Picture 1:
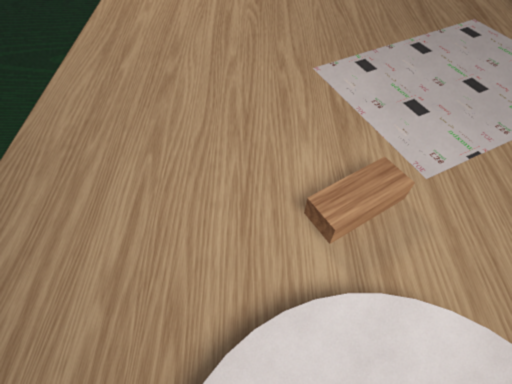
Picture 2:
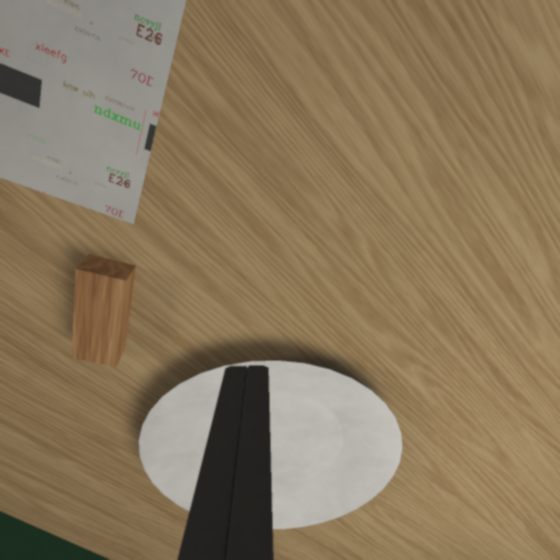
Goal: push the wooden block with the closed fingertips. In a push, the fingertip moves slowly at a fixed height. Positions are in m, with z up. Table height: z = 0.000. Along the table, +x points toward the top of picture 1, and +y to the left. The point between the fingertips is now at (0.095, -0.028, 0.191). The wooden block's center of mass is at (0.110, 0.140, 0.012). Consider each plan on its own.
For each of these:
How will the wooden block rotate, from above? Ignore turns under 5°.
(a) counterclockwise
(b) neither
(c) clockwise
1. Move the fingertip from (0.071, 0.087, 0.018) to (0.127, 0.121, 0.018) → a
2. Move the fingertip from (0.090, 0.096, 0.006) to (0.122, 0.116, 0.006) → a
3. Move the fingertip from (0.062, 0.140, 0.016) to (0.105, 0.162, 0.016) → c
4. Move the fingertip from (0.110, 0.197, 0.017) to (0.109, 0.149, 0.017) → a
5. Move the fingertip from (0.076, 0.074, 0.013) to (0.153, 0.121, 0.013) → a
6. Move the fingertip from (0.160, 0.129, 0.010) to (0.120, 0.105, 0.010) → c
